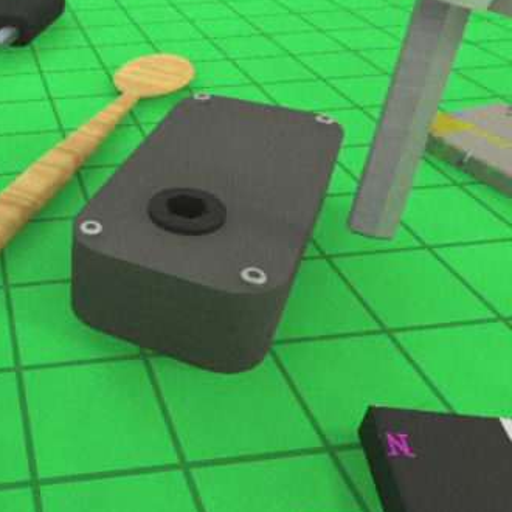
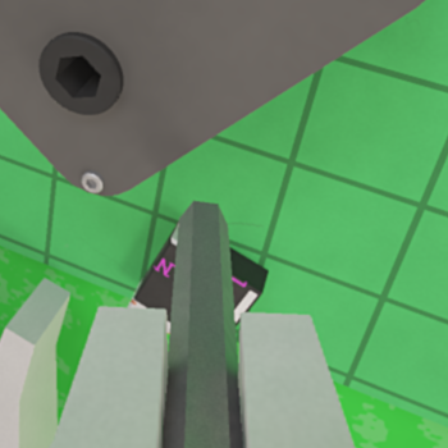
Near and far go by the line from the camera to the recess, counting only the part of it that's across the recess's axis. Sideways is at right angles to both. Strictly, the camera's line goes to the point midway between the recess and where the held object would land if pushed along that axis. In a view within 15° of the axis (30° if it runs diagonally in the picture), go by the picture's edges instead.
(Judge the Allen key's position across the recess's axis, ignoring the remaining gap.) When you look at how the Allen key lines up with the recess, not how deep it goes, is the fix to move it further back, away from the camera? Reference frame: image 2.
No
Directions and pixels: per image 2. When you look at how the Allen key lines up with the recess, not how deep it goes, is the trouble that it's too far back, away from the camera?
Yes
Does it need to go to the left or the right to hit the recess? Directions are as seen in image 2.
left
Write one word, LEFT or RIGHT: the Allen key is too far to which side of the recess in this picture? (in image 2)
RIGHT
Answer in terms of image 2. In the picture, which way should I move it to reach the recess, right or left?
left
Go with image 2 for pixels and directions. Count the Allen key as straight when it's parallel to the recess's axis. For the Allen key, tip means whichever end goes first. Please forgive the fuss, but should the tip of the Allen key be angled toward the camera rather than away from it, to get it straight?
Yes
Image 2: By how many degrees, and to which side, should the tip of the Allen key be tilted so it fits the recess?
6° to the right
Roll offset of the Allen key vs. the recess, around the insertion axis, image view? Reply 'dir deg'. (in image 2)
cw 18
